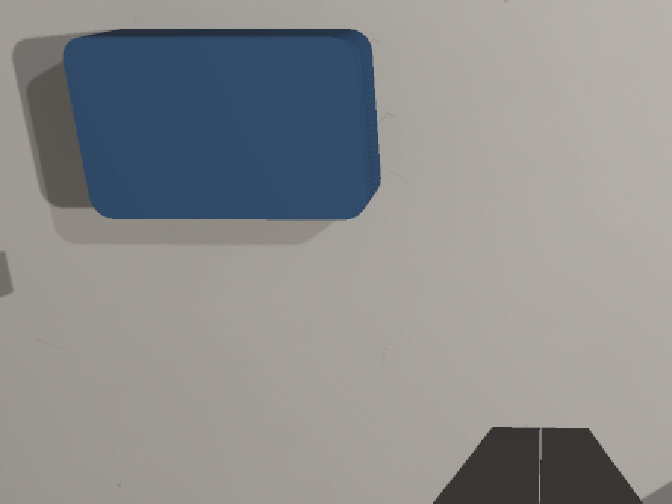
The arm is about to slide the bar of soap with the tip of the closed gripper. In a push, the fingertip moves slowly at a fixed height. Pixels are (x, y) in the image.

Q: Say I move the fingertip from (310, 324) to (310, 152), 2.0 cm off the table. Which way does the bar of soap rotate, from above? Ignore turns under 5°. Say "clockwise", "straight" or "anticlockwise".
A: anticlockwise
